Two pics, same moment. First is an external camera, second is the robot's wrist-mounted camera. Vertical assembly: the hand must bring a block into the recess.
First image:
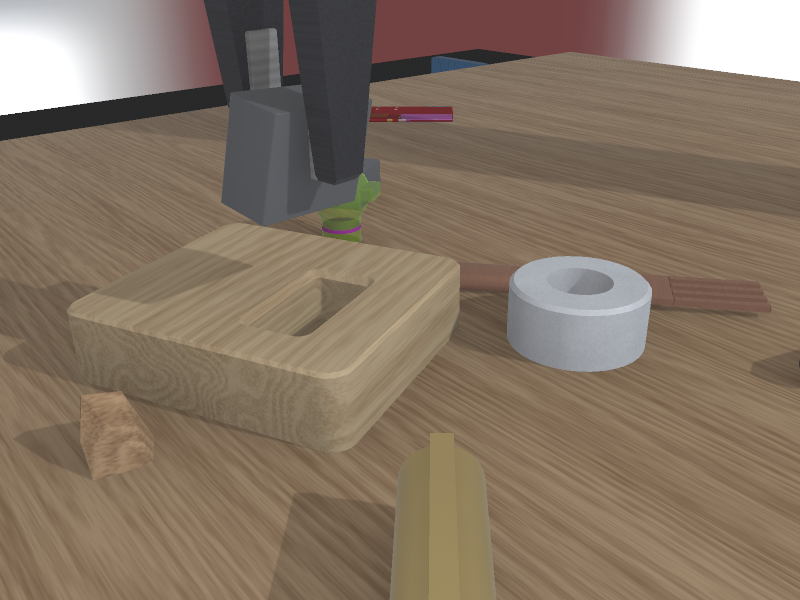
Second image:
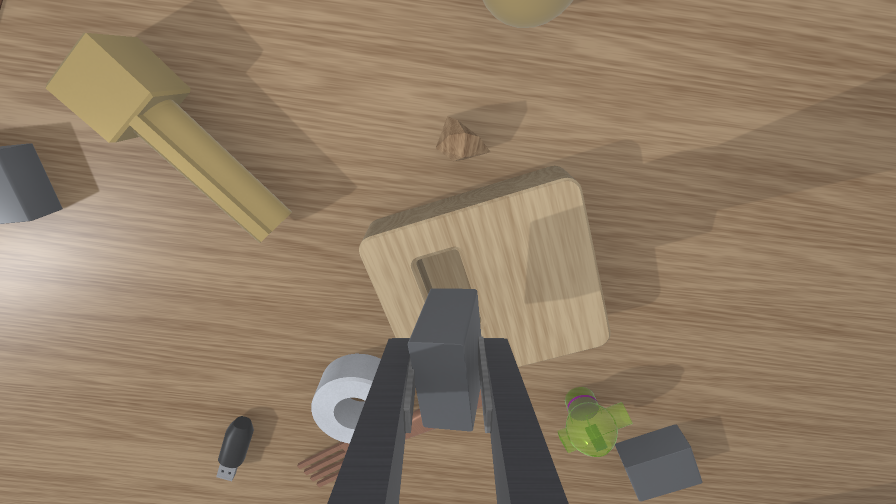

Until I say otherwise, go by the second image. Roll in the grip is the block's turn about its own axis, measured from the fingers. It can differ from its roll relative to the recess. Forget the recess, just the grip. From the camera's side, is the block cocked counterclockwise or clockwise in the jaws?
counterclockwise
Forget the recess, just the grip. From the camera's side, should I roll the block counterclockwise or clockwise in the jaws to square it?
clockwise
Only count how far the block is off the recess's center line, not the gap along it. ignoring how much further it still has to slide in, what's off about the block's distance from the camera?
it's too close
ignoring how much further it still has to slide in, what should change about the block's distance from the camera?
make it farther
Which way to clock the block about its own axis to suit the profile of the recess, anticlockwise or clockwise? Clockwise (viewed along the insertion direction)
anticlockwise
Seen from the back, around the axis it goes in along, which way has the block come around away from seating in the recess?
Clockwise
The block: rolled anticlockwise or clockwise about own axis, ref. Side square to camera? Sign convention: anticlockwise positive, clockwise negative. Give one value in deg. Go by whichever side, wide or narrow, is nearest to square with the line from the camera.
+18
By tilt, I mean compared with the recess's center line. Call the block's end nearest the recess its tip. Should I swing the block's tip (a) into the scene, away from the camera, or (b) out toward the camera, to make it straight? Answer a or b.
a
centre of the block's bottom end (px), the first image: (290, 201)
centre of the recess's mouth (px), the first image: (310, 299)
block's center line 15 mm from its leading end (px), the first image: (298, 143)
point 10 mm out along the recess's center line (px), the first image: (307, 263)
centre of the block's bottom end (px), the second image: (458, 329)
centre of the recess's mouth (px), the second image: (449, 295)
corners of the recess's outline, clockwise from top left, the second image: (414, 263), (457, 250), (482, 325), (442, 336)
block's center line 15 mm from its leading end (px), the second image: (449, 361)
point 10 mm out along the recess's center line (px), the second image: (450, 308)
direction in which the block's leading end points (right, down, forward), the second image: [0.19, -0.47, 0.86]
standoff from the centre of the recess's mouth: 27 mm
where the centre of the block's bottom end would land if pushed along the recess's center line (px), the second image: (456, 291)
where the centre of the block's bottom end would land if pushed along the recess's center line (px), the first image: (298, 298)
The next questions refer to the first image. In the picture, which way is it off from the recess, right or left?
left
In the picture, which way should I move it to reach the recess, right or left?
right
